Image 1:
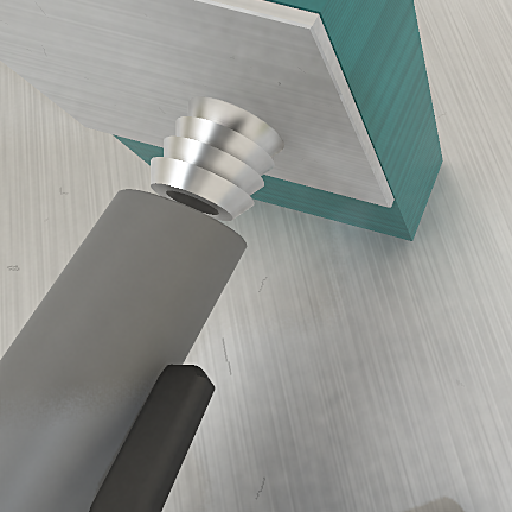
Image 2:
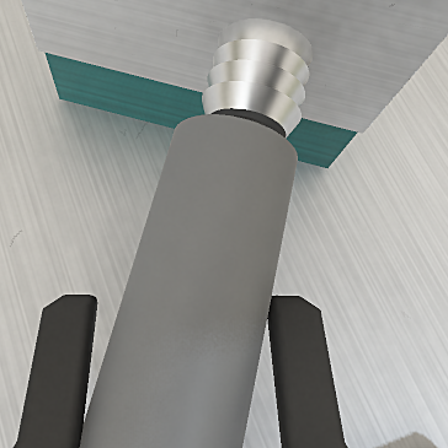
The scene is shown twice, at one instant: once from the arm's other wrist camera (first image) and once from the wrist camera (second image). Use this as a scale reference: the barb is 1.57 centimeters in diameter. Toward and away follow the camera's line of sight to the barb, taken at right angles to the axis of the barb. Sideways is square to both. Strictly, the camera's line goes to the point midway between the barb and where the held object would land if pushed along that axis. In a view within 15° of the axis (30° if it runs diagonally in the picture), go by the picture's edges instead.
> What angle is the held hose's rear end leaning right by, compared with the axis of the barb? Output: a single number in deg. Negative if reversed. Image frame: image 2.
0
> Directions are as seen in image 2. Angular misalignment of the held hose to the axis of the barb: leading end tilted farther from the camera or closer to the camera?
Farther
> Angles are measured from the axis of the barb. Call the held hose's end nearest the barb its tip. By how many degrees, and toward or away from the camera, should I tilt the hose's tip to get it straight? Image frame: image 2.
2 degrees, toward the camera.
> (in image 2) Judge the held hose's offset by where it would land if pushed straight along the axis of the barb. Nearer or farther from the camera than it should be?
farther
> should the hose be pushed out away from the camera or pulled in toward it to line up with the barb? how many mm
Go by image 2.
pulled in toward the camera, 1.9 mm
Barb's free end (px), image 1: (193, 203)
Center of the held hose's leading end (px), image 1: (186, 220)
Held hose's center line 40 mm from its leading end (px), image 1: (17, 493)
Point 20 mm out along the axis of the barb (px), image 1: (122, 325)
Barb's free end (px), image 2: (246, 128)
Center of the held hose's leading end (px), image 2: (235, 146)
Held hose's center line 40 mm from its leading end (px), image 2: (164, 429)
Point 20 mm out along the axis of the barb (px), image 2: (216, 254)
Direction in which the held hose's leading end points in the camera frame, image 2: [0.26, -0.86, 0.43]
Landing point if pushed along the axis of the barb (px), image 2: (238, 132)
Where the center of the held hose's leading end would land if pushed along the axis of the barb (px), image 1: (193, 206)
